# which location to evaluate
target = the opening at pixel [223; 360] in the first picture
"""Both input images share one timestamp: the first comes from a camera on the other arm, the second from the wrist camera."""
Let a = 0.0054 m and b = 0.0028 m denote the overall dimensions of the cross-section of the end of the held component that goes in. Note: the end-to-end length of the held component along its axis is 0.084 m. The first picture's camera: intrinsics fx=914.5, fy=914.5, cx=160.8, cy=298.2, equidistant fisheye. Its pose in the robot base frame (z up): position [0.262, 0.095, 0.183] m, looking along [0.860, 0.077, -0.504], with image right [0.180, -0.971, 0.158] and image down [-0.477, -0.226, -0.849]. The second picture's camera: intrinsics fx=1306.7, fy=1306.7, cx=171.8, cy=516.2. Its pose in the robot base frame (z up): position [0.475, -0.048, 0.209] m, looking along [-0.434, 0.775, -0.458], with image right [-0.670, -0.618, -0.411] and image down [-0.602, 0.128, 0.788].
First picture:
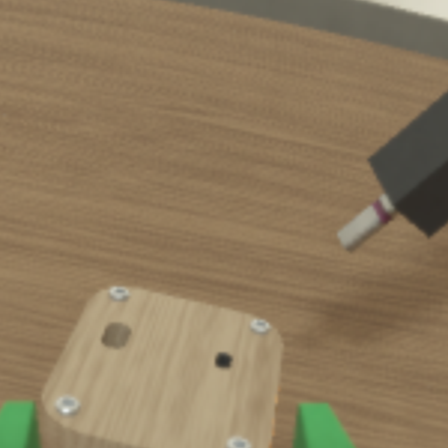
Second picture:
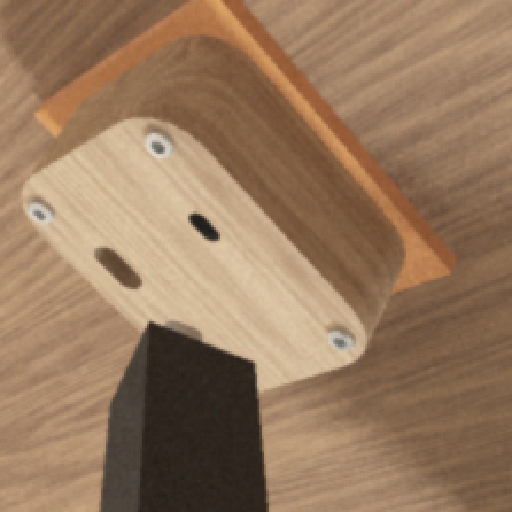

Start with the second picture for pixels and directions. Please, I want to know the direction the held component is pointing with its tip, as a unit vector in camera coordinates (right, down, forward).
[0.01, -0.57, 0.82]

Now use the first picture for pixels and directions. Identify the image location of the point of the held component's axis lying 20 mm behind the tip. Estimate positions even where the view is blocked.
(426,175)

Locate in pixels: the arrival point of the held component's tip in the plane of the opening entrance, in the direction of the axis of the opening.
(306,372)

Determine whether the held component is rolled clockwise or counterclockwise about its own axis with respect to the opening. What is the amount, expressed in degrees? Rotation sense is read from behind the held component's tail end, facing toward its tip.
counterclockwise, 24.9°

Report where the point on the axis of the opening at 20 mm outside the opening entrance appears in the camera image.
(244,273)

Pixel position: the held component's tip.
(344,243)

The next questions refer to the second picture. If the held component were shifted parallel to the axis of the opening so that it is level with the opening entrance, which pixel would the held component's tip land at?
(269,178)

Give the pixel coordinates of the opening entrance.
(204,227)

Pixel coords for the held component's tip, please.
(182,333)

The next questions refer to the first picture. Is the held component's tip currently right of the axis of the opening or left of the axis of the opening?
right

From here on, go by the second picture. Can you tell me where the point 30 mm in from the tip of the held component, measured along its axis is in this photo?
(181,458)

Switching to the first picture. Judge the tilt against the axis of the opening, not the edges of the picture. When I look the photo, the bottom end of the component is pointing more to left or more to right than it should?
left

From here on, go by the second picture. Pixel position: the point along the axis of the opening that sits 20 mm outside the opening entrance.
(147,324)

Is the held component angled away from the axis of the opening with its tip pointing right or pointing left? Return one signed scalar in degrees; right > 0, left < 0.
-12.1

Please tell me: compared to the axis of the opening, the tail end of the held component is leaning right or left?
right
